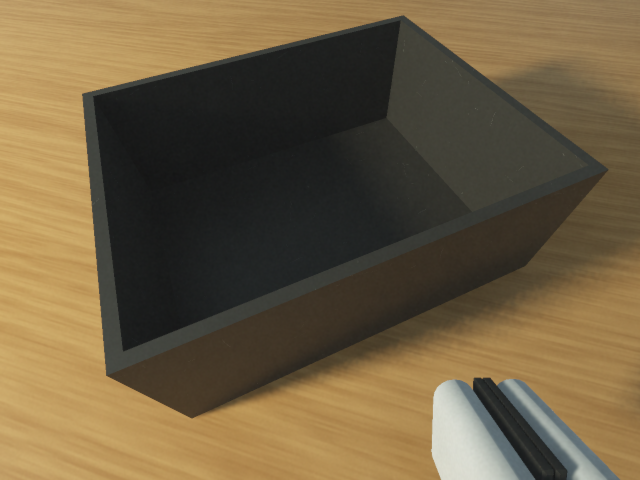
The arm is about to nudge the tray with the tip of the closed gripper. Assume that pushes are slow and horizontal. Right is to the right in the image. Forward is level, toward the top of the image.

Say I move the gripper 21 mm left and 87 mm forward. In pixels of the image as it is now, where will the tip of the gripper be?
[362, 164]

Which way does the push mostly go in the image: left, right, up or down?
up

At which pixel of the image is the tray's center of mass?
[315, 196]

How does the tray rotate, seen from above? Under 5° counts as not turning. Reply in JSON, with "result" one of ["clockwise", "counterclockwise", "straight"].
{"result": "counterclockwise"}
